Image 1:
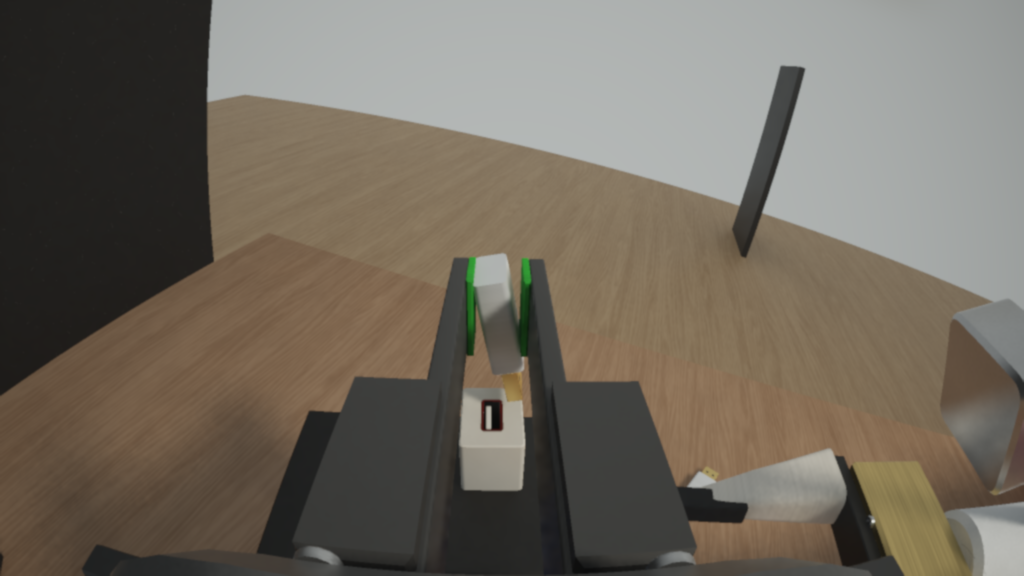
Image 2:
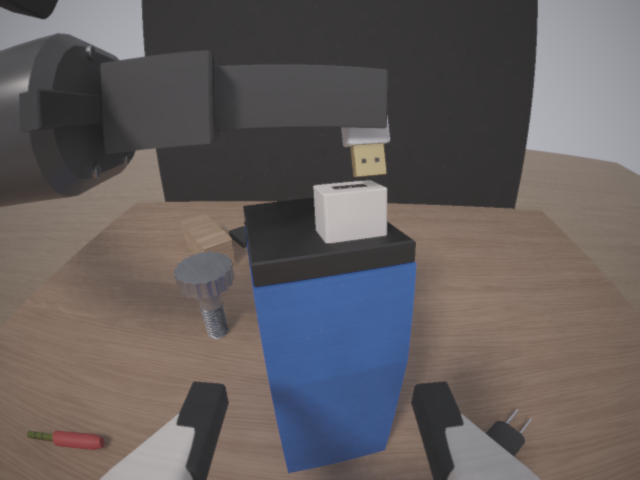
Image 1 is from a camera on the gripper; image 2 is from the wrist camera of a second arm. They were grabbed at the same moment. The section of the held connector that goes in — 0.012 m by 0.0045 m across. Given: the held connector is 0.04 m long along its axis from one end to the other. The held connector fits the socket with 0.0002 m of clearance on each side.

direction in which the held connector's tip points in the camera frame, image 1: [0.16, 0.86, 0.49]
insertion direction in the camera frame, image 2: [0.05, 0.93, 0.35]
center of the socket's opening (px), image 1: (491, 415)
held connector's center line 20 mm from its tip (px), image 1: (503, 333)
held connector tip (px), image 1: (514, 388)
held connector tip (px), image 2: (370, 175)
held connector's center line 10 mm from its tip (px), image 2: (367, 149)
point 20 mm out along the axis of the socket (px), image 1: (492, 360)
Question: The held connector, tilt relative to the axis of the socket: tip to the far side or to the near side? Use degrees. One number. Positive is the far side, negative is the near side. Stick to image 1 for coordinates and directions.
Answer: 1
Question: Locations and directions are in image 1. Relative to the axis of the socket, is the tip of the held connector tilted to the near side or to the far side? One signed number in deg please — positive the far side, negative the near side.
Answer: 1
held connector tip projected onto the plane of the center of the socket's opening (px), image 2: (370, 188)
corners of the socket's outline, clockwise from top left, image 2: (332, 186), (361, 184), (366, 186), (336, 189)
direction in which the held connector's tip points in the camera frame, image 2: [0.11, 0.98, 0.18]
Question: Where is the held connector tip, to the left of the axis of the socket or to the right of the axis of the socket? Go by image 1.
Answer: right
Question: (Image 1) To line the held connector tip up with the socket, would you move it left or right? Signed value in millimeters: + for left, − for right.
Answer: 6.4
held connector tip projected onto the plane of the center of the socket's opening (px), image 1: (514, 401)
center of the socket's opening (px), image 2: (349, 186)
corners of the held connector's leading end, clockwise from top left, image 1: (506, 376), (521, 374), (522, 400), (507, 402)
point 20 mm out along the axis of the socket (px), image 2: (347, 136)
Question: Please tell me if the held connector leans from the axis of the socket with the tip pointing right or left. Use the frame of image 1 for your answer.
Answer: right
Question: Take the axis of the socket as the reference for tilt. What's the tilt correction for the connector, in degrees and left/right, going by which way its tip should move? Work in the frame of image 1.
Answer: 11° left
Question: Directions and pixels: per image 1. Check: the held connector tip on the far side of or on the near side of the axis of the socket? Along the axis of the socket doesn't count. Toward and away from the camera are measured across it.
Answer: far side
